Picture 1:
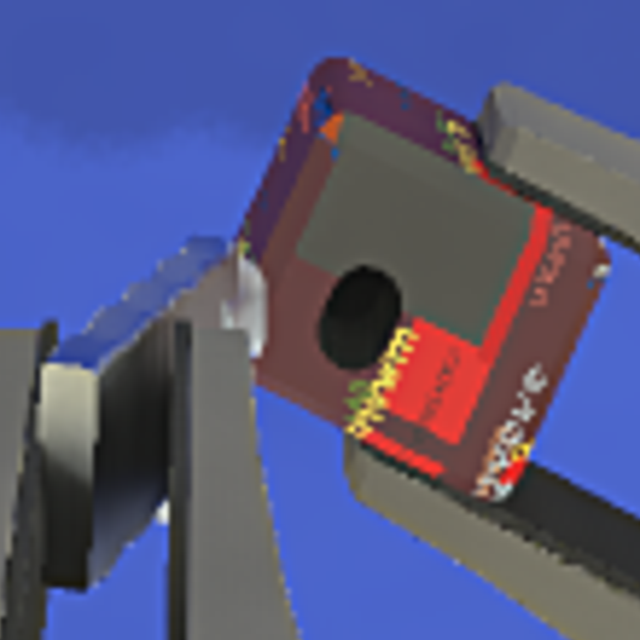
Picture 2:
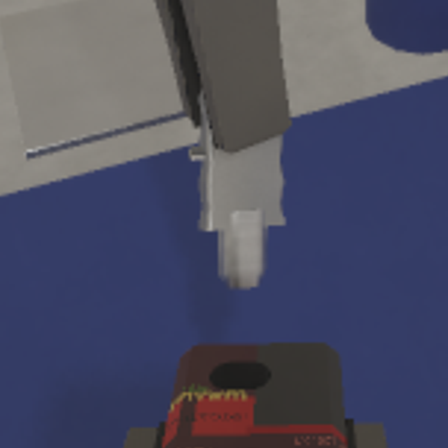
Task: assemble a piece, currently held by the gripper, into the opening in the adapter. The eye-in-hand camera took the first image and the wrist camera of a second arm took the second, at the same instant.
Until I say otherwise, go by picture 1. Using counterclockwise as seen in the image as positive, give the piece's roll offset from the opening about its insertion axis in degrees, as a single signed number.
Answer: 26.3

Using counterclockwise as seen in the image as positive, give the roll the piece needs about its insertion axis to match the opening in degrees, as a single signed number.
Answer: -26.3

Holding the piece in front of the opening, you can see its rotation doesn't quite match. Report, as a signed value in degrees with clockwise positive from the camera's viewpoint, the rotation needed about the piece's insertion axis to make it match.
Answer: +26.3 degrees

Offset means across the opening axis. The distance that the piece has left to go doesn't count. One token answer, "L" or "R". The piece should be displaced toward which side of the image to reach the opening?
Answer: R

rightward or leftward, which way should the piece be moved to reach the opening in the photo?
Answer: rightward

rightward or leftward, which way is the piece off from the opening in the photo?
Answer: leftward

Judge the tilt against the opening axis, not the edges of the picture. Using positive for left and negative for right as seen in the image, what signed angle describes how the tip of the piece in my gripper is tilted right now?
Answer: -17.3°

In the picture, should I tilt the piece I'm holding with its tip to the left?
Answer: Yes

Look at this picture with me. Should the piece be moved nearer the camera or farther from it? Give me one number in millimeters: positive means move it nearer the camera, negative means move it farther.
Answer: -6.5 mm

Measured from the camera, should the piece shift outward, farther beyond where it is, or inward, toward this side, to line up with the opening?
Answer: Outward

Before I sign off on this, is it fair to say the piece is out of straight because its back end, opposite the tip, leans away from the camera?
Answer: No
